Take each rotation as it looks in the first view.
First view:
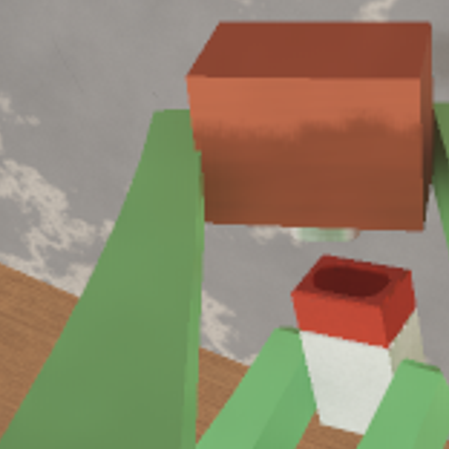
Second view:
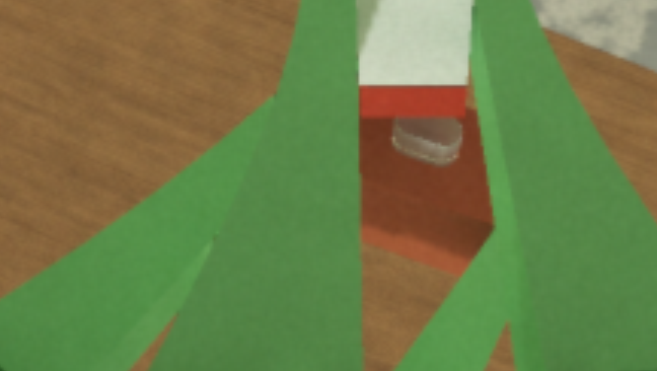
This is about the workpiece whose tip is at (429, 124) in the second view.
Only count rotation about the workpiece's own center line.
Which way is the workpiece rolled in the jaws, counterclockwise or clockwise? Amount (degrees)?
12.6 deg clockwise

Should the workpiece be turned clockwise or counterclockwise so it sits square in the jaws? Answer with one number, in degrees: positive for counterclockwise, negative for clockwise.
12.6

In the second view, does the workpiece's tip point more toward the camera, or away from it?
toward
